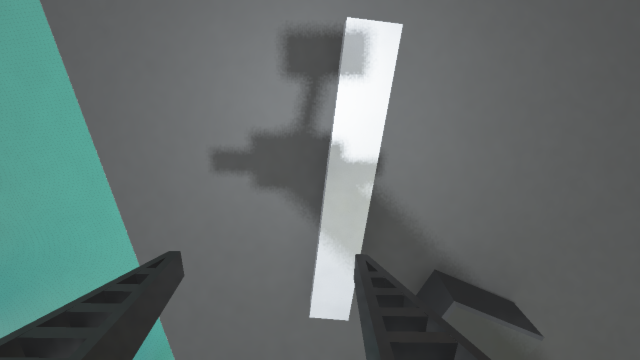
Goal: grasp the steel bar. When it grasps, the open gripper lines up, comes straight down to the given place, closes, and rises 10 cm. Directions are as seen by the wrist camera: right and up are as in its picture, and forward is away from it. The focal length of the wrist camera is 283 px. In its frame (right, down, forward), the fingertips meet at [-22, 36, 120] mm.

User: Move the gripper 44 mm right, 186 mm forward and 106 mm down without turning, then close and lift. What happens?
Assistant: It swings in the fingers, since they grip too far from its center of mass.

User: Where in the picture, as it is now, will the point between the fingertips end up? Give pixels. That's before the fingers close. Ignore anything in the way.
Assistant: [340, 311]

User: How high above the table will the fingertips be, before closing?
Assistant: 12 mm
